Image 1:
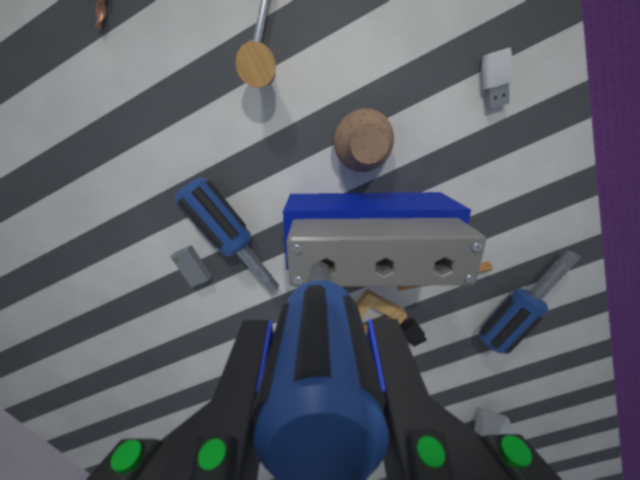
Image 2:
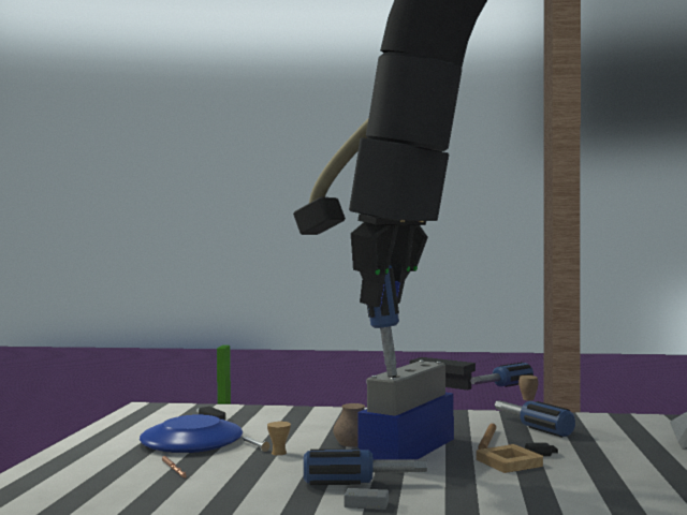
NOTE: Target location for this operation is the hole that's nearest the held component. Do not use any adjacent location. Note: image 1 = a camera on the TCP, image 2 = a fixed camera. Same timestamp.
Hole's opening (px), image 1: (325, 268)
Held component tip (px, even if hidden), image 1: (319, 269)
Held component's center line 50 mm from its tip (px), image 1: (320, 318)
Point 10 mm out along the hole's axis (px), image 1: (326, 278)
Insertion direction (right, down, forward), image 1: [0.00, -0.39, 0.92]
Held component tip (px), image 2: (392, 375)
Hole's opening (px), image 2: (394, 376)
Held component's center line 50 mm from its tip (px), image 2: (384, 319)
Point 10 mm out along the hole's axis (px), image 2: (394, 364)
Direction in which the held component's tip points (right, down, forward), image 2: [0.14, 0.99, -0.05]
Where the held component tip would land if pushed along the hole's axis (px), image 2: (392, 376)
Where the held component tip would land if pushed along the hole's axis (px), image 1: (319, 268)

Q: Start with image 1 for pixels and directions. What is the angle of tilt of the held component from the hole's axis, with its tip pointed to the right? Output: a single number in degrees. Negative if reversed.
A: 0

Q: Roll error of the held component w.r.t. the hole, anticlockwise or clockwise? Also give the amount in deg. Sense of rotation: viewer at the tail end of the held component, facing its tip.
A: 0°

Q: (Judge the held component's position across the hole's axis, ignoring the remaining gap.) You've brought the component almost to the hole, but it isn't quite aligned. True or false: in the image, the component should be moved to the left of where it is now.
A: False

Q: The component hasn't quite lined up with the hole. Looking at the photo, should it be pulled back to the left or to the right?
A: It should be pulled back to the right.

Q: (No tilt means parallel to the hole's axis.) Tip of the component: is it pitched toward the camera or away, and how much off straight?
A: Away, 9°
